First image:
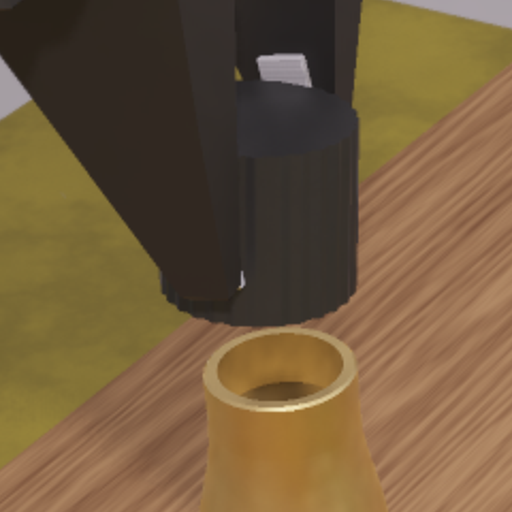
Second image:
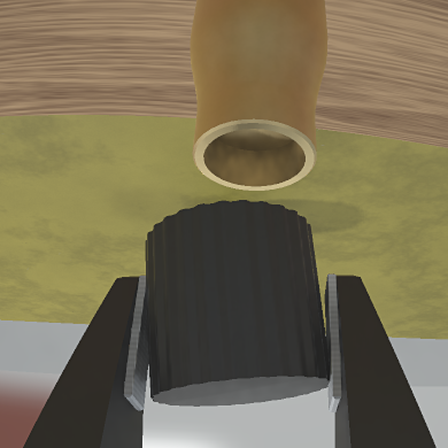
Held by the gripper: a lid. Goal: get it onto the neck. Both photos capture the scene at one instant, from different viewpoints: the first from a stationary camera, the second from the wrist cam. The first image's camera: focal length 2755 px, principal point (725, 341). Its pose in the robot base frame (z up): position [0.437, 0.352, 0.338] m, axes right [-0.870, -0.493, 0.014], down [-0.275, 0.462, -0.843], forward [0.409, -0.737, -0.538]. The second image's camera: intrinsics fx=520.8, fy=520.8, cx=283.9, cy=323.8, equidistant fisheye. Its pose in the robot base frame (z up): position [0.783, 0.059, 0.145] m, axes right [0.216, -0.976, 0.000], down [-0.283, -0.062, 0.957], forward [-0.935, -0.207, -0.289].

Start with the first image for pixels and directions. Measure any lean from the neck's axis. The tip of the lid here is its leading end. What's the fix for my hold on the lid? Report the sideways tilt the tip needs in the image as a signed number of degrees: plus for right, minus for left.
4°
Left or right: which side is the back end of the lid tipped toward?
Right
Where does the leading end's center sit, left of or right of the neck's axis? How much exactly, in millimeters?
2 mm left
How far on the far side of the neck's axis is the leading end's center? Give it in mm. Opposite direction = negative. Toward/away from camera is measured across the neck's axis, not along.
-4
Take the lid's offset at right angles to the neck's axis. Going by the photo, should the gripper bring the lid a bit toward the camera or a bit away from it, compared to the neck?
A bit away from the camera, 4 mm.
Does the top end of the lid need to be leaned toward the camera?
Yes
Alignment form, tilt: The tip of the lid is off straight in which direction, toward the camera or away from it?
The tip is off straight by 5° toward the camera.
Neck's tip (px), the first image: (280, 366)
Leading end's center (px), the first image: (259, 283)
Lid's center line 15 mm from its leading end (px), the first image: (258, 200)
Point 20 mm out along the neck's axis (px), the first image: (271, 265)
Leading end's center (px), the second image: (228, 240)
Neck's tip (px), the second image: (254, 159)
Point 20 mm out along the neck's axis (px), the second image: (251, 245)
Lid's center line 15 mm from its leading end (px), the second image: (234, 314)
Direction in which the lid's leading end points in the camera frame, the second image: [-0.11, -0.96, 0.26]
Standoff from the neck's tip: 19 mm
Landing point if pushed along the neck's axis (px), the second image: (233, 159)
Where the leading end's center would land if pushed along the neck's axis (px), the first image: (267, 380)
